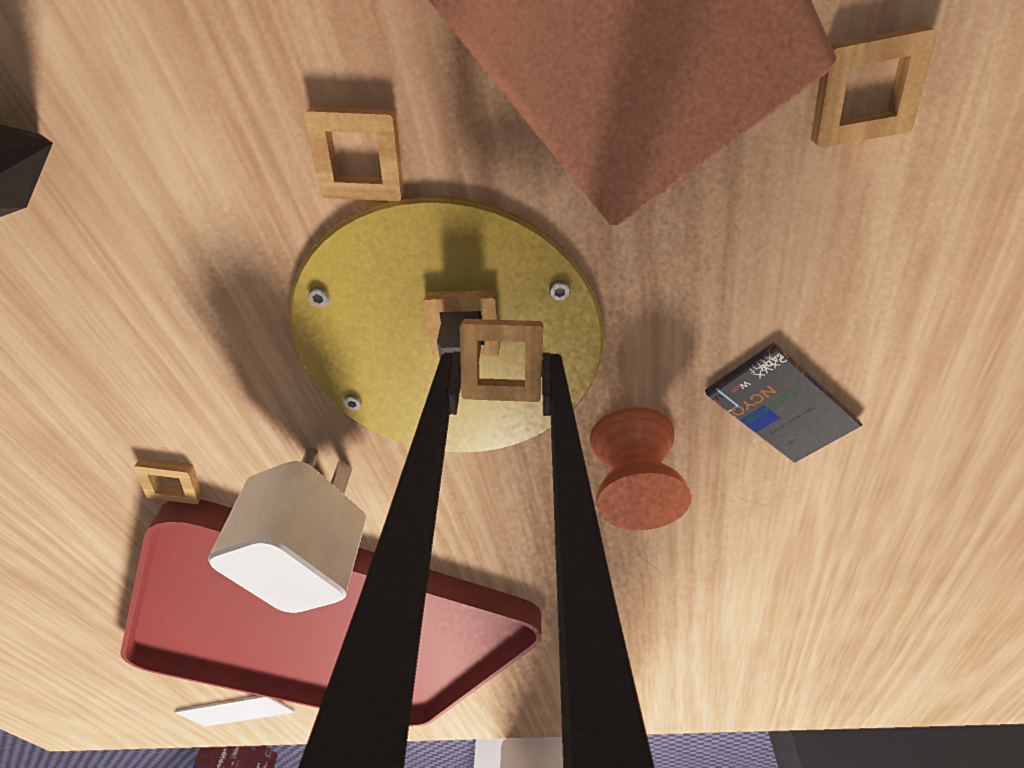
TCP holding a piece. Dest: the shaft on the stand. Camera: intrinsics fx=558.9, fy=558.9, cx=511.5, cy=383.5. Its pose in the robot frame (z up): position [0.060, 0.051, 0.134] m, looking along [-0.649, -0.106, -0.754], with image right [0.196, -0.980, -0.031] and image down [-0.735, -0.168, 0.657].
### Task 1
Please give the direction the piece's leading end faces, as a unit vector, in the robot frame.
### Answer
[-0.28, -0.09, -0.96]
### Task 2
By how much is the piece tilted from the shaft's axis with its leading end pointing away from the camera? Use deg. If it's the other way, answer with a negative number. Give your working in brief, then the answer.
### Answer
If it were straight, the piece would be seen about 38° from end-on
It's seen about 22° from end-on
Its back end leans 38 - 22 = 16° towards the camera, so its leading end points away from the camera
Final answer: 16
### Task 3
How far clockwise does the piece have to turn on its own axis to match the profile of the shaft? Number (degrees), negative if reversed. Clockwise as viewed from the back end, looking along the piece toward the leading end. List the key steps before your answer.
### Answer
Across its leading end, its midline runs from (463, 356) to (542, 358)
Matched to the shaft, that would run from (463, 358) to (542, 357)
So it's rolled about 3° clockwise
Final answer: -3
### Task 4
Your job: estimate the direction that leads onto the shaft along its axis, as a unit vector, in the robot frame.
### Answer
[0.00, 0.00, -1.00]
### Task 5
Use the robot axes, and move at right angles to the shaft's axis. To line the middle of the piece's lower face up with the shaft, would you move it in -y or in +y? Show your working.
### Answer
Move right ≈ -11.3 mm, along [0.06, -1.00, 0.00]
Move away from the camera ≈ 6.8 mm, along [-1.00, -0.06, 0.00]
y: -11.3 × -1.0 + 6.8 × -0.06 = 10.9 mm
Final answer: +y
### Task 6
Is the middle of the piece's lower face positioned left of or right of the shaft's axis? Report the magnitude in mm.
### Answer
Right, 11.3 mm
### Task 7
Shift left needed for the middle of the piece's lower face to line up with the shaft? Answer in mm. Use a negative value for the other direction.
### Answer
11.3
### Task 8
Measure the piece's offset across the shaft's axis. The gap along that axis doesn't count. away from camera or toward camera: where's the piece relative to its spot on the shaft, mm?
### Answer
toward camera, 6.8 mm
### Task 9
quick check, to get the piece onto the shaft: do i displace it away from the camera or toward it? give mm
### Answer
away from the camera, 6.8 mm
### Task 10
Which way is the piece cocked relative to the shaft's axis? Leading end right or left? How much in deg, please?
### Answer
Right, 4°
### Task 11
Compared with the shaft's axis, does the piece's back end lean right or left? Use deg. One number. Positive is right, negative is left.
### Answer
-4
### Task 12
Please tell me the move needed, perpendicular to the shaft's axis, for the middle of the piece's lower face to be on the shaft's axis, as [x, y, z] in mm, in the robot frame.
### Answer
[-7.5, 10.8, 0.0]
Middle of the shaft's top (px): (457, 359)
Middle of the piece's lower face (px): (502, 357)
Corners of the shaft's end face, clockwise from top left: (441, 347), (470, 347), (473, 369), (445, 370)
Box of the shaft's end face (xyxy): [441, 347, 473, 370]
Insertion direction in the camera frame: [0.03, -0.66, 0.75]
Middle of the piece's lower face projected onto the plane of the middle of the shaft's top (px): (503, 343)
